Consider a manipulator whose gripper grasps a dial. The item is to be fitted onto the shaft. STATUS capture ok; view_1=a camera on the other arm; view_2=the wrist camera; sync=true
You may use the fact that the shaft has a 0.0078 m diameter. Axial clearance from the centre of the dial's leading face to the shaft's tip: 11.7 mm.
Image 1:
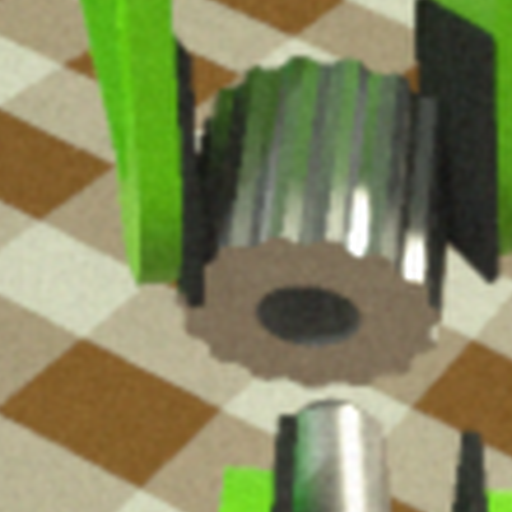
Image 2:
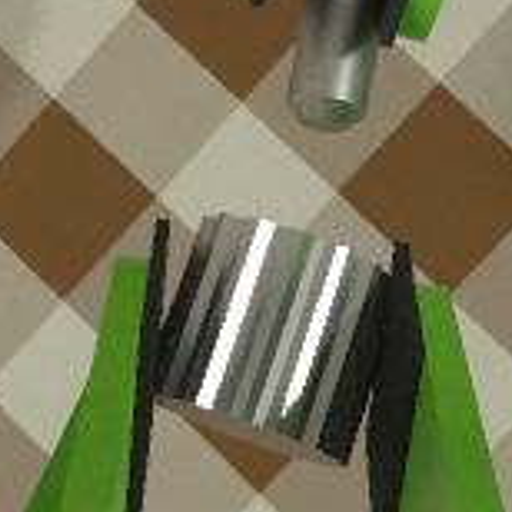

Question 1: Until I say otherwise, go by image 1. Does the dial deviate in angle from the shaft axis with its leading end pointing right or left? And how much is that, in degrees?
left, 8.3°

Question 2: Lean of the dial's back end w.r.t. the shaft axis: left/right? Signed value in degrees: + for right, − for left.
8.3

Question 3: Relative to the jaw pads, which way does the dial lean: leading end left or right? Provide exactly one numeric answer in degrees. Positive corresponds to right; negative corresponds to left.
-14.3

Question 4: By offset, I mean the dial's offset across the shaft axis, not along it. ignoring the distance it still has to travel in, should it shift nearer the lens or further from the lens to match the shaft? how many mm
nearer the lens, 4.8 mm

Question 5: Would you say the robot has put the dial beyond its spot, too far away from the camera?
Yes

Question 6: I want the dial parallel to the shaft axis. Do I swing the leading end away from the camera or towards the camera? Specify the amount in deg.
away, 1.3°
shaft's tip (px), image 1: (328, 415)
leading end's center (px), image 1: (308, 316)
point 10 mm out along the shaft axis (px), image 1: (320, 299)
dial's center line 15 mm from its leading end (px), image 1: (326, 162)
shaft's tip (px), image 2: (322, 125)
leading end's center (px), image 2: (301, 255)
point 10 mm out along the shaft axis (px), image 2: (304, 226)
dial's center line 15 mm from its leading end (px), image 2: (250, 404)
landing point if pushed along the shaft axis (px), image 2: (322, 139)
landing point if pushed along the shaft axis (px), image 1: (316, 449)
